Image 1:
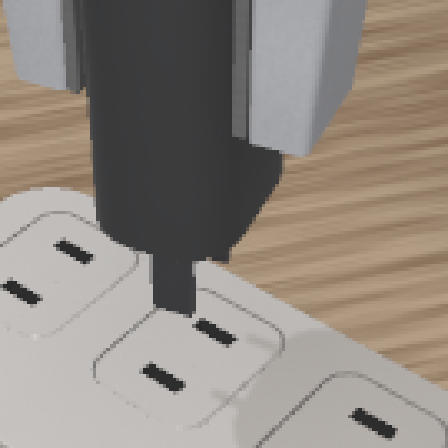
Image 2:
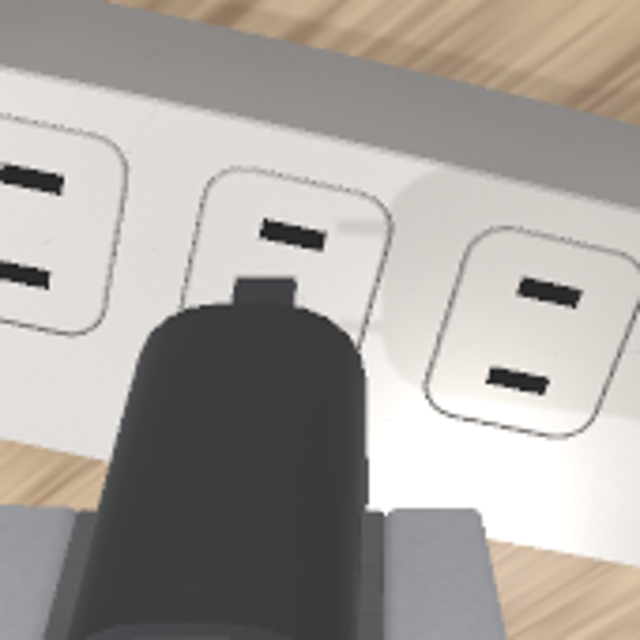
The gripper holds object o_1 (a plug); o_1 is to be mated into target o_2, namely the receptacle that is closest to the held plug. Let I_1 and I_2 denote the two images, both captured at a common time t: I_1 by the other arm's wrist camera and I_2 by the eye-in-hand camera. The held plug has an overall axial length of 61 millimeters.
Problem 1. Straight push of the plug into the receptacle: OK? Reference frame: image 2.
Not yet. Twist the plug 15 deg clockwise, as seen from its tail end. Move the plug 1.7 mm farther from the camera. Then guide it straight in.
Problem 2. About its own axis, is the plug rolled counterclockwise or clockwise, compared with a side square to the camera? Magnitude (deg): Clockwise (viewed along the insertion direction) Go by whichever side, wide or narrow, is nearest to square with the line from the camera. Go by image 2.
10 deg counterclockwise
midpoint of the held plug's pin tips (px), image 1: (192, 283)
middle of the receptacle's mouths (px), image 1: (189, 354)
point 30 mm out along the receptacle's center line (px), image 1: (187, 206)
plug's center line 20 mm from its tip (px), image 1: (190, 179)
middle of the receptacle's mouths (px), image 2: (281, 282)
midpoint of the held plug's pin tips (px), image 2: (269, 332)
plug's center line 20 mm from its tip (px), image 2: (253, 444)
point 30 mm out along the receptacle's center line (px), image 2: (259, 436)
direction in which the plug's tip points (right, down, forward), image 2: [0.01, -0.55, 0.84]
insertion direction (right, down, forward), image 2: [0.00, -0.54, 0.84]
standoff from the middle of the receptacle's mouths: 13.6 mm
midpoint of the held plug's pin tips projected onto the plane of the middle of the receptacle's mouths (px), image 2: (279, 269)
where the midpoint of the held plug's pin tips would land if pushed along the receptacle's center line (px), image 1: (193, 347)
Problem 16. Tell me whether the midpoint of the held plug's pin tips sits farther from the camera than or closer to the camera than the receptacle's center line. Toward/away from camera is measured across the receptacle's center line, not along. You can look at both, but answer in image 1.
farther
